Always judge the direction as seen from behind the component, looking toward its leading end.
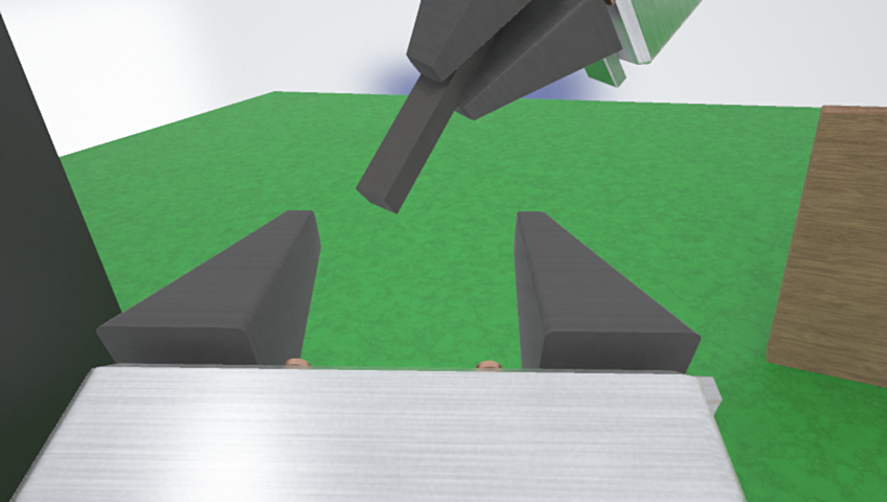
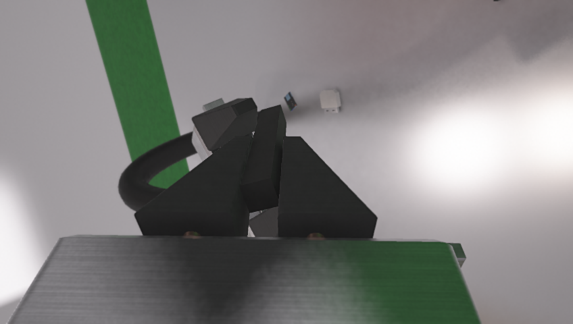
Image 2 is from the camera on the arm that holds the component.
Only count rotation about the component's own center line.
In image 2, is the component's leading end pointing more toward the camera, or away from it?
Away

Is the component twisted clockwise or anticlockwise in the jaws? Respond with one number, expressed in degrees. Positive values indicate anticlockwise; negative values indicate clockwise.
+16
